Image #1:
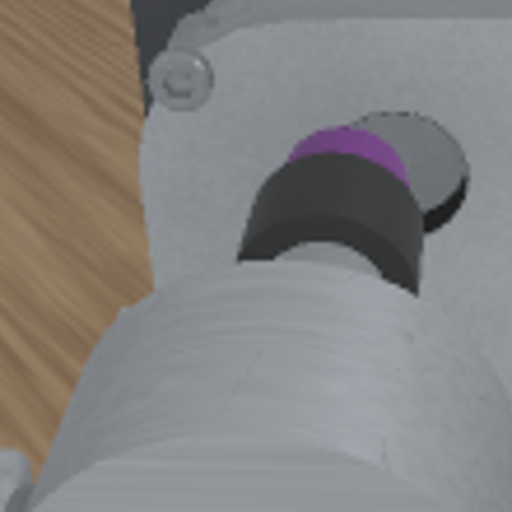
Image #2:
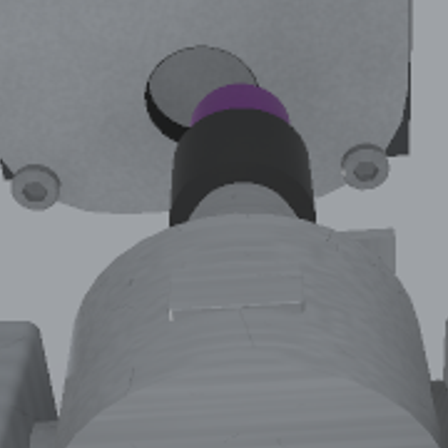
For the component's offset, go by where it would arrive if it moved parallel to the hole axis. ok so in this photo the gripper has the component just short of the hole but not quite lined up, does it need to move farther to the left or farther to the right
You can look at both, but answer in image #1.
farther to the right
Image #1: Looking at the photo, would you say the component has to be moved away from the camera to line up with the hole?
Yes
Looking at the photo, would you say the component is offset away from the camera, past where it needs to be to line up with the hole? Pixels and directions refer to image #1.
No
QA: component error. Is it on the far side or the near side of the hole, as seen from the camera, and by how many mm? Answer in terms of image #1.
Near side, 1.0 mm
